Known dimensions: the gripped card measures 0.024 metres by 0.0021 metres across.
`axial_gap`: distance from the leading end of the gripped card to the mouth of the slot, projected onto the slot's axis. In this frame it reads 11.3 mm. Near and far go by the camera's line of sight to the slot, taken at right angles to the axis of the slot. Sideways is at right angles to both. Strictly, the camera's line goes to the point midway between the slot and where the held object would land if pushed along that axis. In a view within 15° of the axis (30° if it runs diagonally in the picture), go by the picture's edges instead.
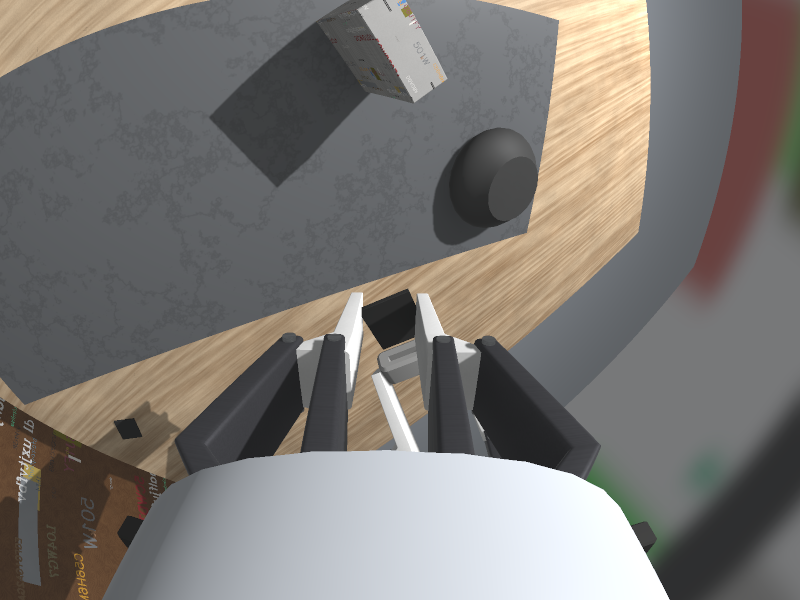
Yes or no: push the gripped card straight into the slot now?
No. Move the gripped card 0.5 mm away from the camera. Then push it straight in.
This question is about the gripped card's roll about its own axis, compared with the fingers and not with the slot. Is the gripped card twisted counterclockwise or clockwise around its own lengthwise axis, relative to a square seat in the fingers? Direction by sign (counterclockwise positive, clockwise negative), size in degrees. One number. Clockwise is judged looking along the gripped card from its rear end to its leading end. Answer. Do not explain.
13
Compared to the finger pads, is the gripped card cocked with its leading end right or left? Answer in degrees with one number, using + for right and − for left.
20
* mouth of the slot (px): (410, 350)
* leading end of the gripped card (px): (404, 339)
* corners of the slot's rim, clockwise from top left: (387, 356), (432, 339), (434, 344), (389, 361)
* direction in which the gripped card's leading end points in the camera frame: [0.31, 0.62, 0.72]
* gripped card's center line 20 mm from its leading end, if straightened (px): (392, 316)
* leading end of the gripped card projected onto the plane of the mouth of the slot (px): (411, 351)
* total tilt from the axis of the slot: 0°
